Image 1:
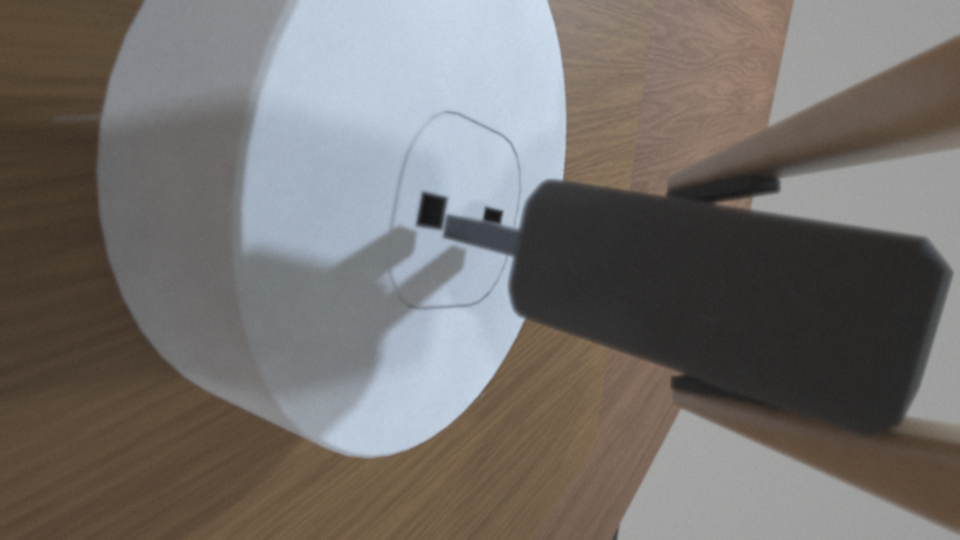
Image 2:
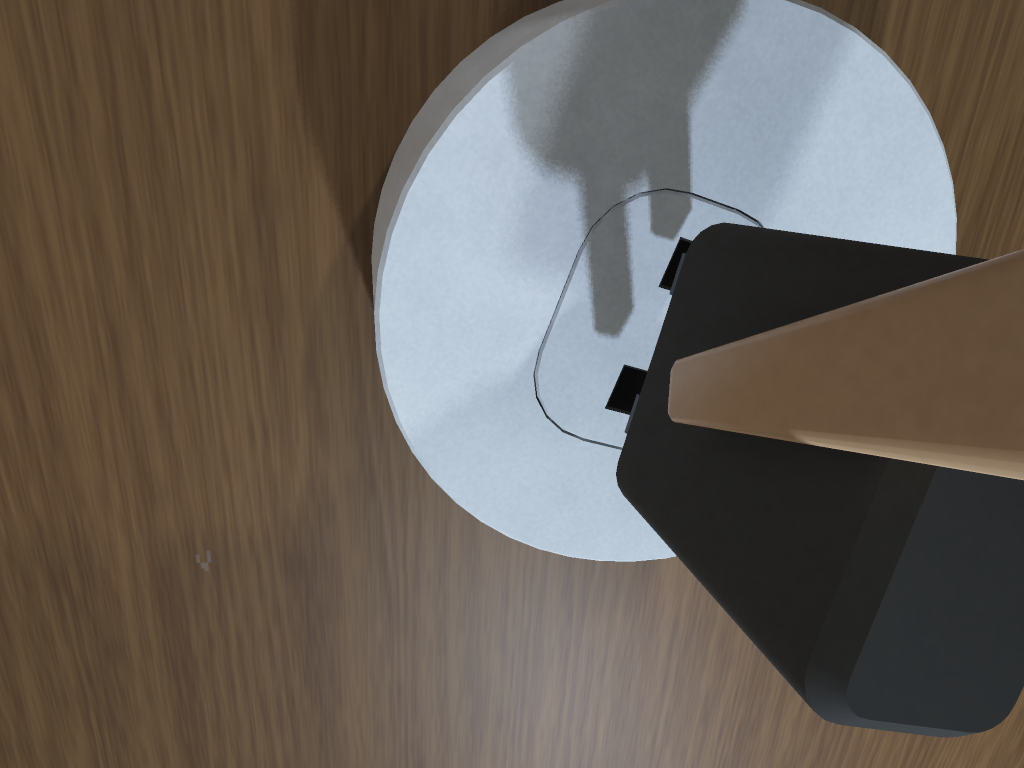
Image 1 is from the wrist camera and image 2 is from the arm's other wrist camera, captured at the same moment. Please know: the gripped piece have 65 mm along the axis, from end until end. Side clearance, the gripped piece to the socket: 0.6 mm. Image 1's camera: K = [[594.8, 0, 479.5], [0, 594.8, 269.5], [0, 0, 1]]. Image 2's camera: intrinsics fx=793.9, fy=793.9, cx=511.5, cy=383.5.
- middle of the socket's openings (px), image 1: (464, 217)
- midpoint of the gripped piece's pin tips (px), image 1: (495, 232)
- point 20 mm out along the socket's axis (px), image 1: (563, 237)
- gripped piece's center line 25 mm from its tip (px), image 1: (617, 261)
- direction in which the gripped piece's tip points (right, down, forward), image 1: [-0.75, -0.23, 0.62]
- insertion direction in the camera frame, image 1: [-0.86, -0.21, 0.47]
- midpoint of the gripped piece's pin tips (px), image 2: (663, 346)
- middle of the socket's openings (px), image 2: (657, 331)
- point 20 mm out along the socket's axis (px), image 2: (706, 385)
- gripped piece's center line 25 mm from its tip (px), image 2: (743, 390)
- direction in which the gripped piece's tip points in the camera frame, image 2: [-0.21, -0.26, 0.94]
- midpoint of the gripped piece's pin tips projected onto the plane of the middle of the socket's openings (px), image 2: (648, 330)
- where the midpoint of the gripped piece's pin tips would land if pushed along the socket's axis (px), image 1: (463, 225)

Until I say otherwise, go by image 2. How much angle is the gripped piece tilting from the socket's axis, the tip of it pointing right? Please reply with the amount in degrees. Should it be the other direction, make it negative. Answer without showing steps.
-2

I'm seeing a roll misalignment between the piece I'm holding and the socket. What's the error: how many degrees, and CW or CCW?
2° CCW

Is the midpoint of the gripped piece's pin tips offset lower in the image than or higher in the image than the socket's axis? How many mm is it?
higher, 0.3 mm

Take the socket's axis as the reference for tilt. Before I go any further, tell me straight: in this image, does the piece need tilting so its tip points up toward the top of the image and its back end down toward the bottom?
Yes

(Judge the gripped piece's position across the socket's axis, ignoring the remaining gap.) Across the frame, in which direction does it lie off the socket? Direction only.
left
